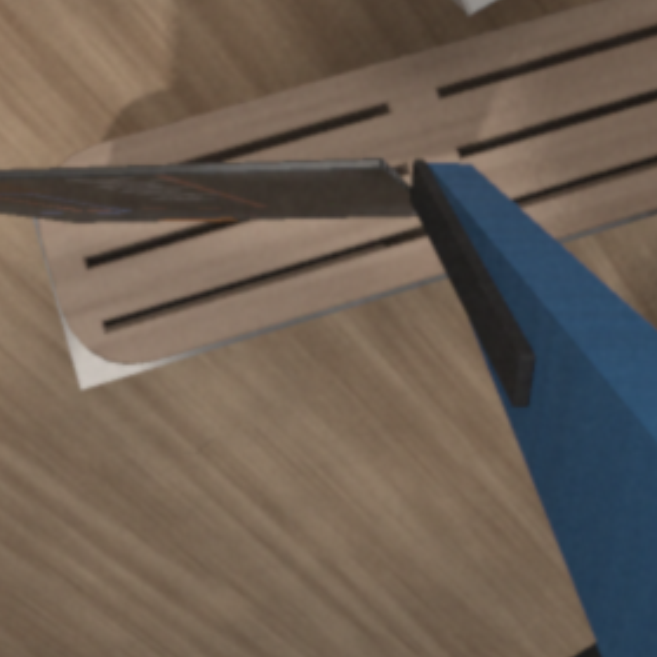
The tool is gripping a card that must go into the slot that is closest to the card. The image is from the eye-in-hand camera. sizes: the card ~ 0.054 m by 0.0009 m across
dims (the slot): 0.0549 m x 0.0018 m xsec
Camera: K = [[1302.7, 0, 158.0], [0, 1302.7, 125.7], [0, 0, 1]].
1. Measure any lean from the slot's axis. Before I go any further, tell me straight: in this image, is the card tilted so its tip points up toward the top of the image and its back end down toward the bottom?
Yes
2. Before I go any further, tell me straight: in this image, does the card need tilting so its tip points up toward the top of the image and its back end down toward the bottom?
No
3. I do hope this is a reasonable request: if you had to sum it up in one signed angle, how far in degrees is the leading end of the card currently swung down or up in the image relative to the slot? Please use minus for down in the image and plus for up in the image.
+4°
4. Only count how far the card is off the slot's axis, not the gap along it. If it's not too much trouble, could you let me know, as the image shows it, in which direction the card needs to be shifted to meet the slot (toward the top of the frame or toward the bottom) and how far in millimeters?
Toward the top of the frame, 2 mm
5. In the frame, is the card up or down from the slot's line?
It's down from the line in the frame.
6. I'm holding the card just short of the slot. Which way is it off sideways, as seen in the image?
Left.
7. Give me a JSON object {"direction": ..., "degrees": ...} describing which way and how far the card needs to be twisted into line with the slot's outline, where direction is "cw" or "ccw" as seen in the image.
{"direction": "ccw", "degrees": 17}
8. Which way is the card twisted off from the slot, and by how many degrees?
Clockwise, 17°
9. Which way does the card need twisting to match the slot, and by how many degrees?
Counterclockwise, 17°
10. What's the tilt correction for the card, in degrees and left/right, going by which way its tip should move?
17° left
